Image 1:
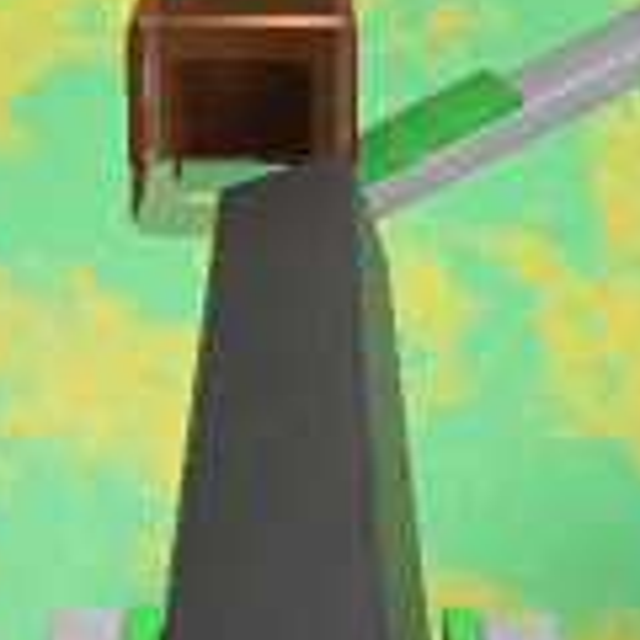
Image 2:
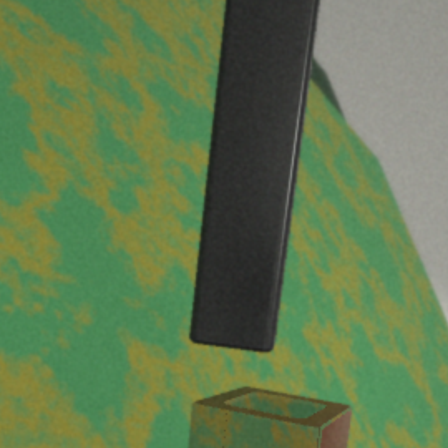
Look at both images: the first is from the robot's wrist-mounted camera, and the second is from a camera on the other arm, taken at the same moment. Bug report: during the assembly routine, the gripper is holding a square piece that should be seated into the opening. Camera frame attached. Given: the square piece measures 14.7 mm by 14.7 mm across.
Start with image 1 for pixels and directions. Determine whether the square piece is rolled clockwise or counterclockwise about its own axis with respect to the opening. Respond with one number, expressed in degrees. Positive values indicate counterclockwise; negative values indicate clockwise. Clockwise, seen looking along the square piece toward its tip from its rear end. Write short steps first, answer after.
Across its tip, its midline runs from (242, 251) to (364, 212)
Matched to the opening, that would run from (238, 231) to (367, 232)
So it's rolled about 19° counterclockwise
=> 19
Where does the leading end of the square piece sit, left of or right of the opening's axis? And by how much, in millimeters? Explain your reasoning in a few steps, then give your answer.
Tip at (303, 232), opening at (242, 131)
Gap along the axis ≈ 10.9 mm
Pushed straight in, it lands at (303, 193)
Its miss has a component of 64.2 px right
Scale that way ≈ 9.25 px/mm
Offset = 64.2 / 9.25 = 6.9 mm
=> Right, 6.9 mm
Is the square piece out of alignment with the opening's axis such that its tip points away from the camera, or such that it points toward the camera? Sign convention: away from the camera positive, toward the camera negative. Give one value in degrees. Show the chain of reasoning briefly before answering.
If it were straight, the square piece would be seen about 22° from end-on
It's seen about 21° from end-on
Its rear end leans 22 - 21 = 1° toward the camera, so its tip points away from the camera
=> 1
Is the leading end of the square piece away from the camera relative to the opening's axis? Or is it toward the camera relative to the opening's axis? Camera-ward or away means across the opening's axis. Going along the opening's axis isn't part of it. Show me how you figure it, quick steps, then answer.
Image 1: tip at (303, 232), opening at (242, 131)
Image 2: tip at (234, 344), opening at (276, 404)
Let g be the gap along the axis, d the offset away from image 1's camera, and s the offset to the right in image 1
s ≈ 6.9 mm
In image 1 it looks 9.7 mm out along the axis: 0.33 g + 0.94 d - 0.05 s = 9.7
In image 2 it looks 9.9 mm out along the axis: 0.98 g + 0.08 d - 0.19 s = 9.9
Solving: g = 10.9 mm, d = 6.9 mm
=> Away
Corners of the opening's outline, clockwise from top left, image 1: (170, 64), (312, 64), (311, 197), (173, 196)
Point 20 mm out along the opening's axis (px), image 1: (235, 199)
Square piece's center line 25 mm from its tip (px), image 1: (302, 331)
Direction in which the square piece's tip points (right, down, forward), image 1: [0.02, -0.38, 0.93]
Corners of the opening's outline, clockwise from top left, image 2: (224, 403), (256, 392), (325, 404), (301, 418)
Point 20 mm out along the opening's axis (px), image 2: (288, 299)
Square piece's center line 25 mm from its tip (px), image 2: (251, 203)
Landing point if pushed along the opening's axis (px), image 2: (228, 402)
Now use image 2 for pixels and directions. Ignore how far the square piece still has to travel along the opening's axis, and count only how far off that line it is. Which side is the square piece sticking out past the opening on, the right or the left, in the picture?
left
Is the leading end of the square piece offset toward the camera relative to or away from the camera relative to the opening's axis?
Toward
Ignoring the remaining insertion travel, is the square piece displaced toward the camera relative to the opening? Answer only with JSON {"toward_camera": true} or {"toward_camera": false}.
{"toward_camera": true}
